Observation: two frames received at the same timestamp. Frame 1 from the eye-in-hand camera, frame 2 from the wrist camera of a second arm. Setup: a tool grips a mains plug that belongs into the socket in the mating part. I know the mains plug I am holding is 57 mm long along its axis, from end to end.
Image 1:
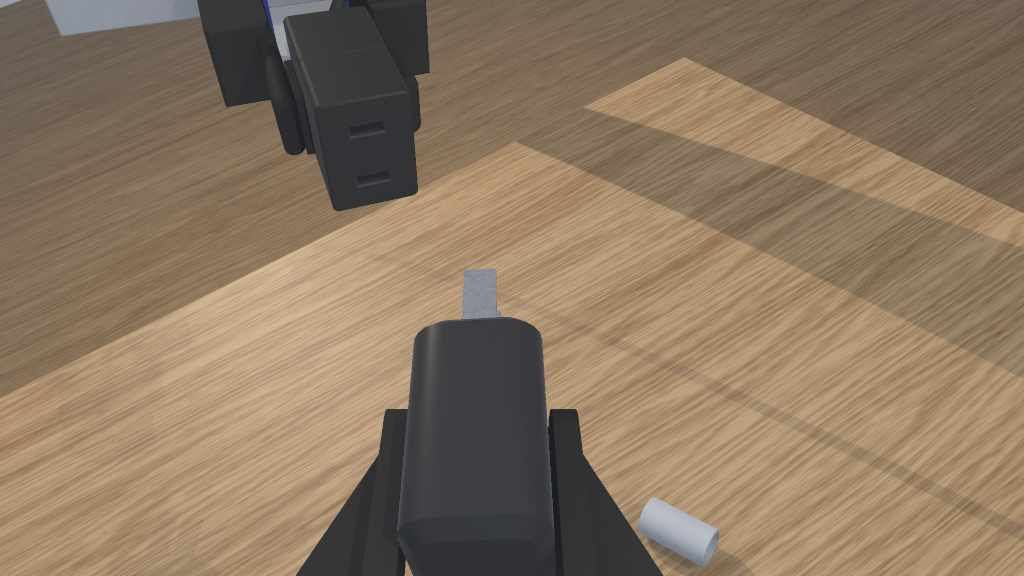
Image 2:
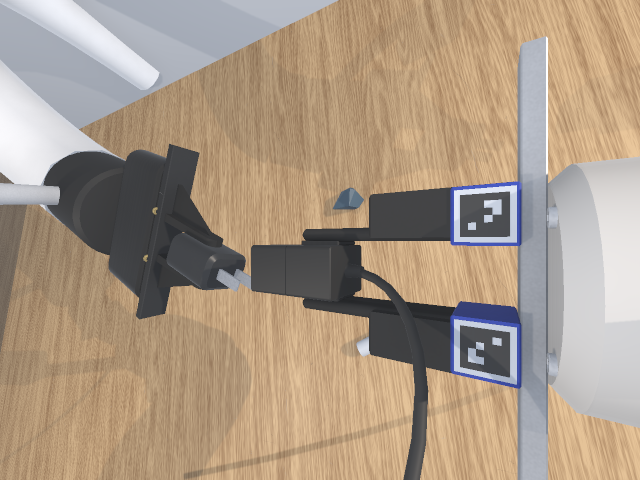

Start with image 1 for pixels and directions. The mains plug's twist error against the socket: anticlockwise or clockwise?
The twist error is anticlockwise.
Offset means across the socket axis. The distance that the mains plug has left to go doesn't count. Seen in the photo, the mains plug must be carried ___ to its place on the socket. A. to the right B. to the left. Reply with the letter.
B
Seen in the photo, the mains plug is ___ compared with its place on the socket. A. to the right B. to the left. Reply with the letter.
A
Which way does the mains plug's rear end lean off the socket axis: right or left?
Left
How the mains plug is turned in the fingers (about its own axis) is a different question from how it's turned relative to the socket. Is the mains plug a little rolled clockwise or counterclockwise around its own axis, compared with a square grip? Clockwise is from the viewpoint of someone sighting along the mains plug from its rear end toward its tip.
Counterclockwise
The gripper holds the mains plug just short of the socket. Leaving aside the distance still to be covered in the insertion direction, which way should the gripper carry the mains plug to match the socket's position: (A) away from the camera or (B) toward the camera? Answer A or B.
B
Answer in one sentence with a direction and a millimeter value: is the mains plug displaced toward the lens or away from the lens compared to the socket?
It is displaced 18 mm away from the lens.
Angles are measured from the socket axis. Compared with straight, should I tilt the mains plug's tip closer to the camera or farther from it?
Closer to the camera.
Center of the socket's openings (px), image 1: (370, 155)
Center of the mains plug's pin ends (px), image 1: (483, 292)
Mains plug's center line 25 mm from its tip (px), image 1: (482, 395)
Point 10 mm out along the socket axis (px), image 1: (382, 183)
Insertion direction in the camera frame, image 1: [-0.36, -0.70, 0.62]
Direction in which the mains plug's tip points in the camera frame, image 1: [-0.02, -0.74, 0.68]
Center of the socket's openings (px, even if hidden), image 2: (272, 265)
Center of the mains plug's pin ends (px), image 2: (246, 285)
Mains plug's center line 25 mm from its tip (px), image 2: (219, 268)
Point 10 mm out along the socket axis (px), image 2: (256, 264)
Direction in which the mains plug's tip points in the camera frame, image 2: [0.80, 0.34, -0.50]
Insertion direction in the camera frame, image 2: [0.85, 0.00, -0.53]
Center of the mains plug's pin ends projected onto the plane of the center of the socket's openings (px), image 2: (292, 291)
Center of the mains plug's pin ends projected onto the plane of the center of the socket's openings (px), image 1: (436, 195)
